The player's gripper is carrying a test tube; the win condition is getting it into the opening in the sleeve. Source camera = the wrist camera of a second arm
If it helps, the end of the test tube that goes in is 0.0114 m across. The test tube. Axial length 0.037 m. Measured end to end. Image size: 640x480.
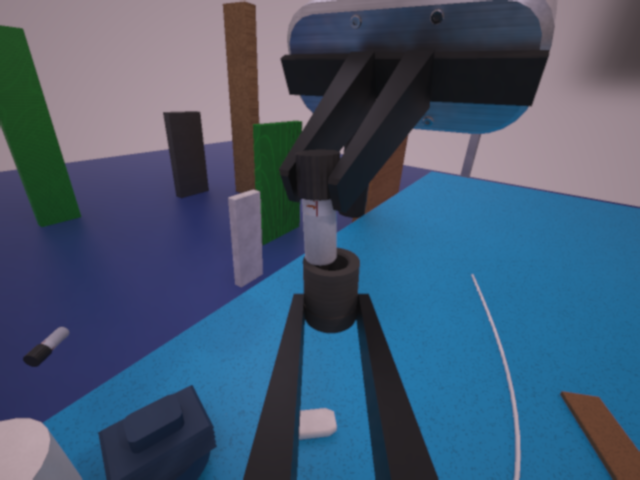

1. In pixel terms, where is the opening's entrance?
(331, 260)
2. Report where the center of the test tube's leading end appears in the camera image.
(320, 258)
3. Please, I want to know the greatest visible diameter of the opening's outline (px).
35
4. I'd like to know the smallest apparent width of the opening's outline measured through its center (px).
18
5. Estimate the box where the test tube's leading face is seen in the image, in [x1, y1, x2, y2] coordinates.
[306, 252, 334, 265]
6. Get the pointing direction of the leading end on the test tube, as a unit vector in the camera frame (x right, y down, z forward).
[0.03, 0.92, 0.40]
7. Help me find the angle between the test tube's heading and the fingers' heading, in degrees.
64
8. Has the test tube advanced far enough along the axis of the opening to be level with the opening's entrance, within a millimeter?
yes
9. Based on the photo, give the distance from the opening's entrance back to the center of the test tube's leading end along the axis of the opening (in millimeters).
0.5
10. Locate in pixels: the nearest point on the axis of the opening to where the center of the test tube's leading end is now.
(331, 259)
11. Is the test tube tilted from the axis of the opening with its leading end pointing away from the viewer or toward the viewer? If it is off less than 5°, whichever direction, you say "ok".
ok
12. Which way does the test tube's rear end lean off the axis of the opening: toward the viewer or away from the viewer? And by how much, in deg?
3° away
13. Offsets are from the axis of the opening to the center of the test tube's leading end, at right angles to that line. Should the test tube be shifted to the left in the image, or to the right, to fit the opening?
It should be shifted to the right.
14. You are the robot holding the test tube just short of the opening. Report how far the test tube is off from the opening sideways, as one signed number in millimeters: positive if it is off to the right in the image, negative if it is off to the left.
-3.8 mm
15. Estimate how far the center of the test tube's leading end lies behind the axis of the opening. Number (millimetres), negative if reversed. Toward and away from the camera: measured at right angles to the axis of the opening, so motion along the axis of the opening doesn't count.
0.5
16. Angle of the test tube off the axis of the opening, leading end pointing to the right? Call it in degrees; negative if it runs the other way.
1
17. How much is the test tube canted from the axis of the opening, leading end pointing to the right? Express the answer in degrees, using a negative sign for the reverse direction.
1
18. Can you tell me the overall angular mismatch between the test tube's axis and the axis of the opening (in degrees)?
4
